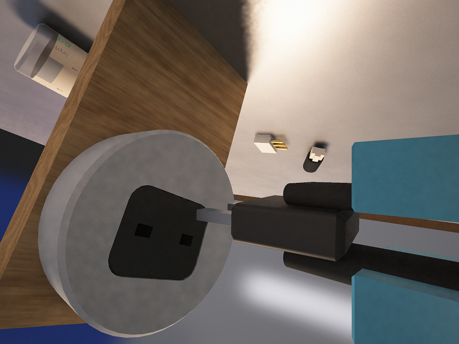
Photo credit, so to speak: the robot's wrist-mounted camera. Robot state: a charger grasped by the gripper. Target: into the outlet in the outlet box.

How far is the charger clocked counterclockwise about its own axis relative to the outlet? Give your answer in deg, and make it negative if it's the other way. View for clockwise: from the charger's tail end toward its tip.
20
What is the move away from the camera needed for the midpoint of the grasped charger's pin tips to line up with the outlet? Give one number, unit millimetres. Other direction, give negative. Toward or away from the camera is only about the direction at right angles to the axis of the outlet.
-13.9
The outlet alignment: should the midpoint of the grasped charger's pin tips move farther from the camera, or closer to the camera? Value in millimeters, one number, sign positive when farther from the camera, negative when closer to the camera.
-13.9
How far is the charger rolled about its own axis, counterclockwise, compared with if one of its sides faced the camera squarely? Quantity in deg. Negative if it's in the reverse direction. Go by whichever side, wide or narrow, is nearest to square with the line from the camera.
11
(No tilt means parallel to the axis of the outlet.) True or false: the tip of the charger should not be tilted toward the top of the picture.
False
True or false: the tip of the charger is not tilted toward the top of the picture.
True
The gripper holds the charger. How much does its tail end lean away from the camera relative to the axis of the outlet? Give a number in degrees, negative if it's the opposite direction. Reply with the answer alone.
8
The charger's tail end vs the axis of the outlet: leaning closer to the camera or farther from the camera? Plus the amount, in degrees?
Farther, 8°
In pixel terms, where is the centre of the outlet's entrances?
[166, 235]
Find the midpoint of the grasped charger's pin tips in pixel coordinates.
[217, 210]
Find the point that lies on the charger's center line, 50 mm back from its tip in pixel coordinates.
[341, 225]
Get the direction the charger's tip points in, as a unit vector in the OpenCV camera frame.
[-0.84, -0.02, 0.54]
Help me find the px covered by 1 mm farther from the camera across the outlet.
2.0
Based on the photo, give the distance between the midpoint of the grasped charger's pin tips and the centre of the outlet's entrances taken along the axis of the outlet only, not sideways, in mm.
10.9 mm
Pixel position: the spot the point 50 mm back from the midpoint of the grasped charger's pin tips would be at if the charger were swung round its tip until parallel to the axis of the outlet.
[335, 230]
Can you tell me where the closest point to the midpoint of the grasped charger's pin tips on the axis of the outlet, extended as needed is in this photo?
[183, 241]
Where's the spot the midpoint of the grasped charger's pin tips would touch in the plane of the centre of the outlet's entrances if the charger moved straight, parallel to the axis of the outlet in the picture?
[199, 207]
